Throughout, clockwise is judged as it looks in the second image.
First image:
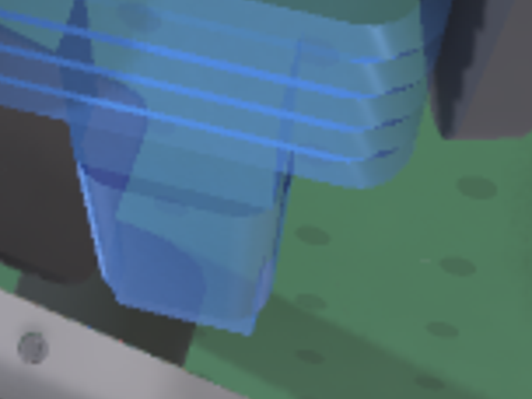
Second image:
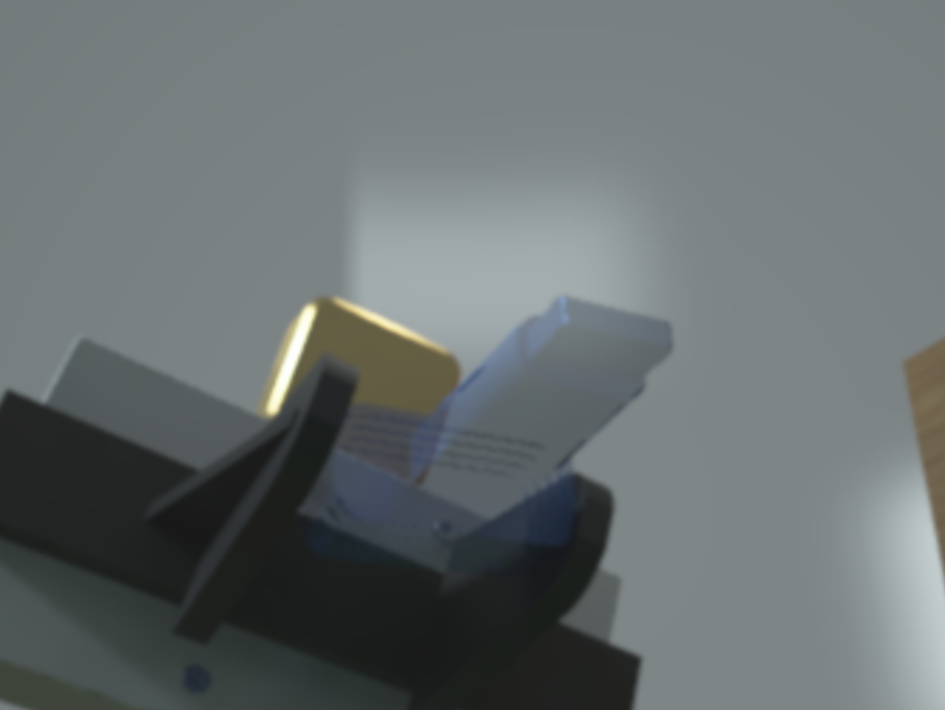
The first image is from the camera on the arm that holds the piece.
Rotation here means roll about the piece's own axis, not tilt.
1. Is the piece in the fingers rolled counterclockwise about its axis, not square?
yes
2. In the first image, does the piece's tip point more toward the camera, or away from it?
away
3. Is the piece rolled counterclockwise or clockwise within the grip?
counterclockwise
